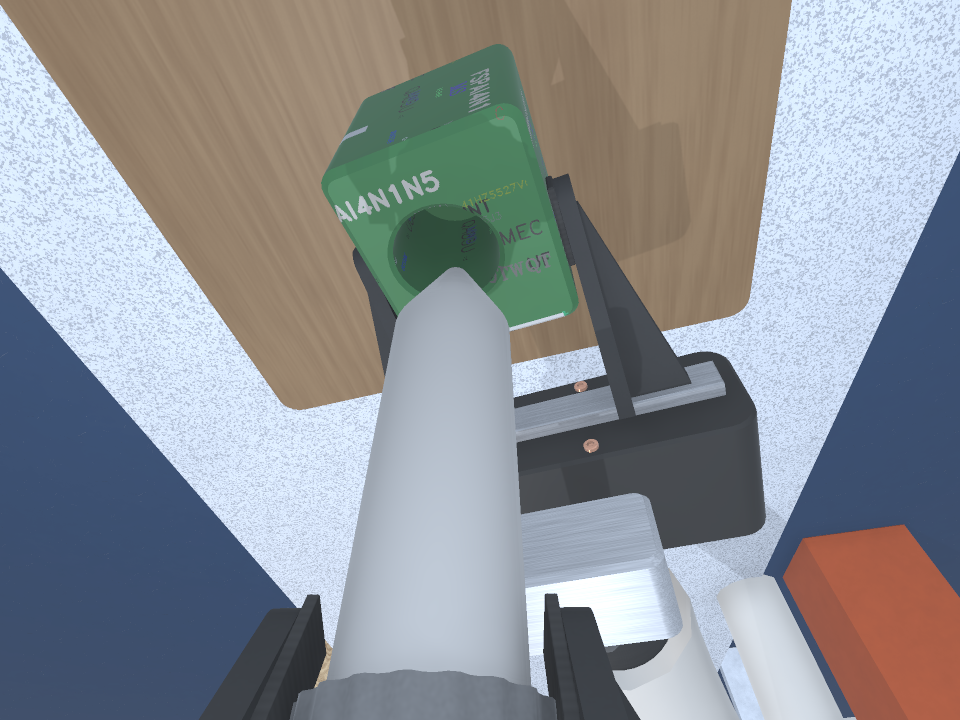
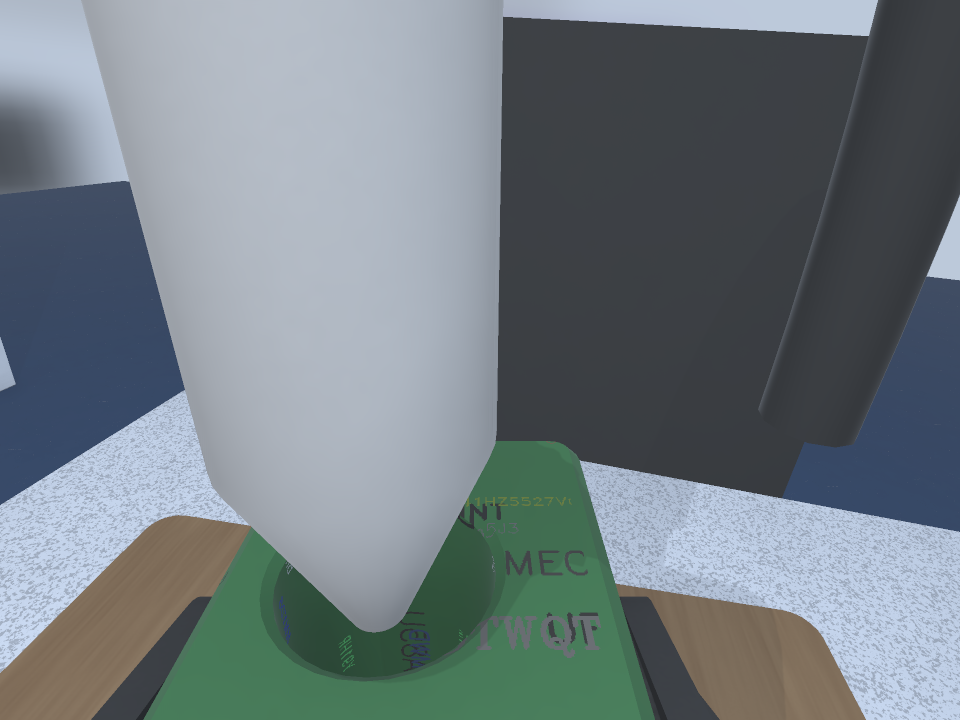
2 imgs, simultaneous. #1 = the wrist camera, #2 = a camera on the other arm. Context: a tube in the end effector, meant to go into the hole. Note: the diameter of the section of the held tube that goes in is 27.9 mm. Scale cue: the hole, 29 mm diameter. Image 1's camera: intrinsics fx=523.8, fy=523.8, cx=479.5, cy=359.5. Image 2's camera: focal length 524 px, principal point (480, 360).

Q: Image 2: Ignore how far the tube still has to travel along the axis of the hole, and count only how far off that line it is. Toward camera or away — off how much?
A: 6.4 mm toward the camera.
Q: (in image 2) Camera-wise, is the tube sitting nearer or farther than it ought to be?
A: nearer
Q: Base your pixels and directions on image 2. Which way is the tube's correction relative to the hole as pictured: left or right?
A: Right
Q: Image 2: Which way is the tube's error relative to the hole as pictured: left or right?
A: Left
